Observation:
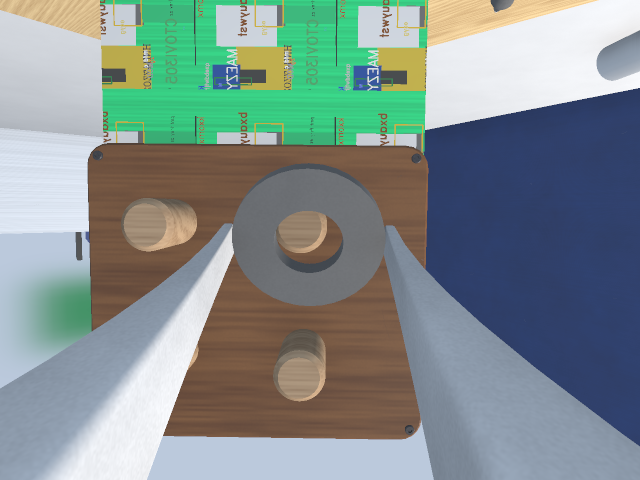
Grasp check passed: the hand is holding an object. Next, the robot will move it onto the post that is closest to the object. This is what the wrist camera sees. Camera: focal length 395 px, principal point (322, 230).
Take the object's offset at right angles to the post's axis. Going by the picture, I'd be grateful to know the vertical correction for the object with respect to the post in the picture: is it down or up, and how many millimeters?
Up, 2.0 mm
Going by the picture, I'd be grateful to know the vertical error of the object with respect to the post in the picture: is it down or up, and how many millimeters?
Down, 2.0 mm
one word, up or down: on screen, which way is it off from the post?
down
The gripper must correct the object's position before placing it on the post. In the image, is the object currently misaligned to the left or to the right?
To the right
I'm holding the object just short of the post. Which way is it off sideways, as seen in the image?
Right.
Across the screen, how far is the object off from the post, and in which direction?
3.8 mm to the right
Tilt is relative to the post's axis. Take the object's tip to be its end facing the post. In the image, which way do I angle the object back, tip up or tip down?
Tip down
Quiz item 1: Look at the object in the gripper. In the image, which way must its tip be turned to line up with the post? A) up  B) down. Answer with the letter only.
B
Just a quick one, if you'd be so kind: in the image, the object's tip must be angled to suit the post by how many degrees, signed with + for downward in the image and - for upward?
+22°
